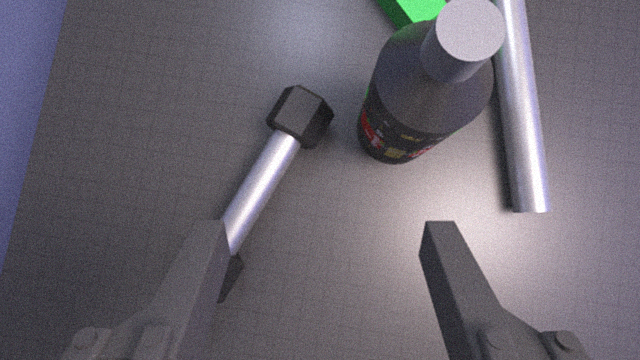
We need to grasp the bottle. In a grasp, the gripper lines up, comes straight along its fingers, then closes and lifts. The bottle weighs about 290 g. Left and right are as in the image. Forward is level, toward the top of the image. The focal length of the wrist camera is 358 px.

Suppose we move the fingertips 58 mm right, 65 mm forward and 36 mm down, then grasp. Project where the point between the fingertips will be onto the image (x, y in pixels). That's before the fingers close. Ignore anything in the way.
(451, 89)

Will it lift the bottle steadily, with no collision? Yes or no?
No

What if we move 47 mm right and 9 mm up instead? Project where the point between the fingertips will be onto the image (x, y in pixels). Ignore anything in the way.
(477, 240)
